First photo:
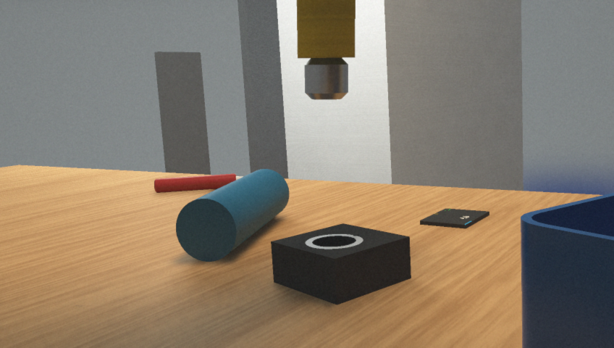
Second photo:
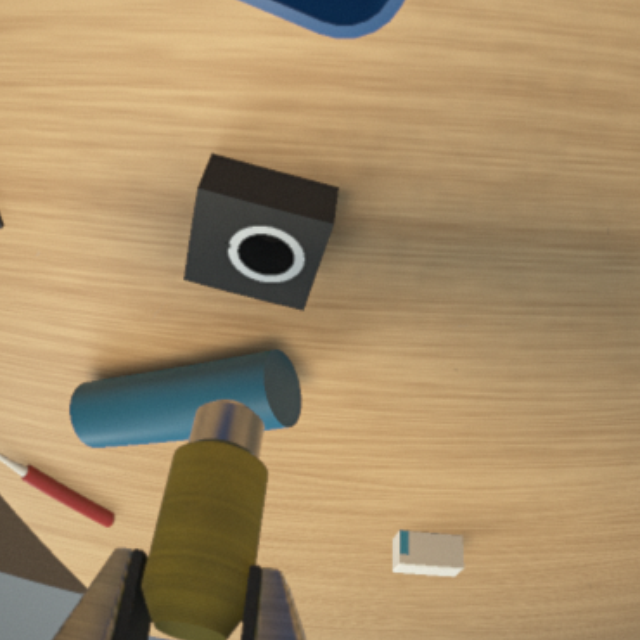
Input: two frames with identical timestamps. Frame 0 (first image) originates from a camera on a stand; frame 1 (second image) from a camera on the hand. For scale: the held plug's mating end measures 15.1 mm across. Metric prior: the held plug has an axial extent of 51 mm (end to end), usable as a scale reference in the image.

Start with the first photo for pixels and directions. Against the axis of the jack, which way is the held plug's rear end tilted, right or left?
Right
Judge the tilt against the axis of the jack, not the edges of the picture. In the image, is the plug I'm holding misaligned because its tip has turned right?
No
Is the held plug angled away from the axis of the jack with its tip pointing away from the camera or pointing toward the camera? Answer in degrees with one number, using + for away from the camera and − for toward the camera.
3
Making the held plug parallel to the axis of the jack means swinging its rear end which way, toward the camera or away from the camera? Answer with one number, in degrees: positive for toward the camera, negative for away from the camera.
-3
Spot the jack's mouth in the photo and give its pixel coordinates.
[334, 241]
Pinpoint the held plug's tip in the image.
[326, 98]
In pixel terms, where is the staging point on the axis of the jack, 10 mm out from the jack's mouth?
[332, 214]
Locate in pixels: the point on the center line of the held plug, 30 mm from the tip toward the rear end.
[326, 9]
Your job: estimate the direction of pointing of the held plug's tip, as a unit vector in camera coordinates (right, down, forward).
[0.01, 0.98, 0.18]
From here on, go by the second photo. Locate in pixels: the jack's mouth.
[266, 255]
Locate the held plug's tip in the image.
[231, 414]
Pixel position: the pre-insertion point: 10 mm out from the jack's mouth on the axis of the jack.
[260, 281]
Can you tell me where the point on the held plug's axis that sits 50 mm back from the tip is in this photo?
[190, 630]
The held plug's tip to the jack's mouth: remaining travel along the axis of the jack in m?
0.0509 m
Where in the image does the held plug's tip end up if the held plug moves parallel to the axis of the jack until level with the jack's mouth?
[265, 254]
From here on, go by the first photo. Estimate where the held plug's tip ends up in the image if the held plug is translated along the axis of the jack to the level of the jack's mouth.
[334, 241]
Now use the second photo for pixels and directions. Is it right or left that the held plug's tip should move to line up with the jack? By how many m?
Right, 0.0001 m
